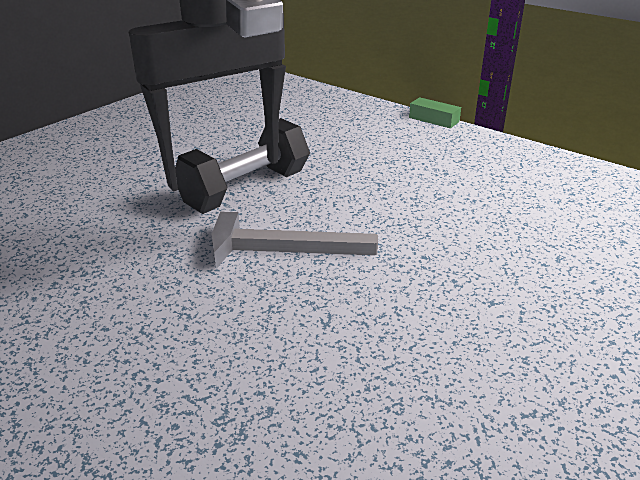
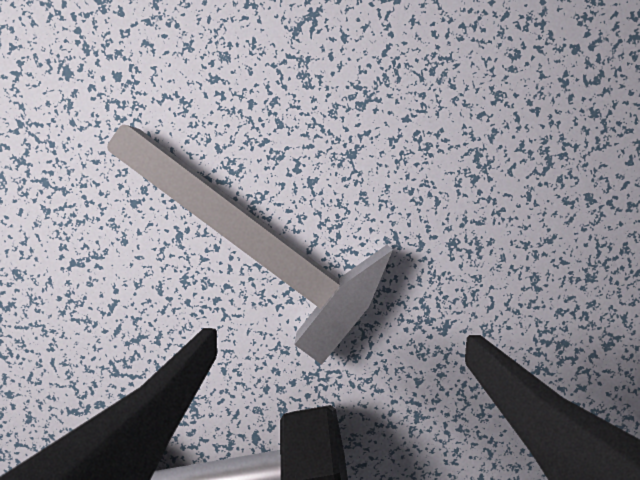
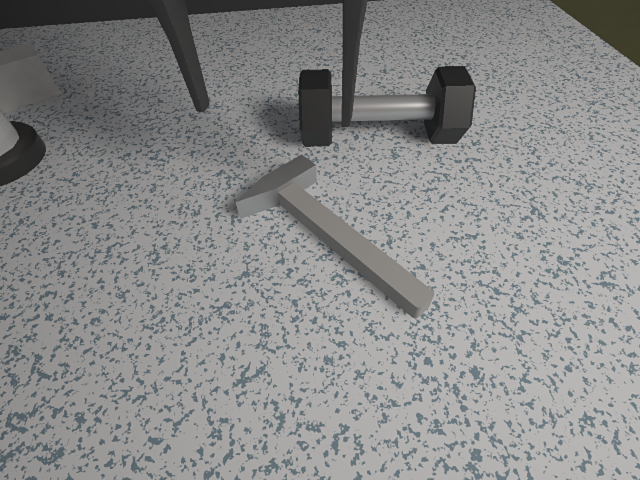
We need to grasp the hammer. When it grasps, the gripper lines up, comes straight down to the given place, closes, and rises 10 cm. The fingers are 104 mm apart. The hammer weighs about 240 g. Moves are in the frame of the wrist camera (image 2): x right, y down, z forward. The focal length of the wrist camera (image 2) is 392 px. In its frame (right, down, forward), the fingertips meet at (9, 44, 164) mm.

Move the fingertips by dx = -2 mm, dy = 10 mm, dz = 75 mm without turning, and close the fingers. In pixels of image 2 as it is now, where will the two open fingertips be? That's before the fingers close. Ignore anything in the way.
(245, 325) and (415, 330)

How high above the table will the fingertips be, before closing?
14 mm

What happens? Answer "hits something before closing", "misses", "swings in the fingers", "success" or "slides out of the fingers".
success

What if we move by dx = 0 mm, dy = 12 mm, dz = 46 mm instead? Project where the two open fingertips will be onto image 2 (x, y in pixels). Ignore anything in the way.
(239, 342) and (433, 347)

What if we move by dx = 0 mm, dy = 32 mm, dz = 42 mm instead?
(238, 382) and (435, 388)

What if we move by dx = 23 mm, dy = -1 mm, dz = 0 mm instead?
(271, 339) and (519, 345)

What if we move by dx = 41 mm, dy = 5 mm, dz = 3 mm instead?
(315, 353) and (560, 359)

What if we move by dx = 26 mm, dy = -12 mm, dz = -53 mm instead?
(261, 350) and (629, 359)

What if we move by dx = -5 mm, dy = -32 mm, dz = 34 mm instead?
(224, 261) and (430, 266)

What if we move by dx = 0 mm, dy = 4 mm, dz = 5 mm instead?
(220, 349) and (461, 355)
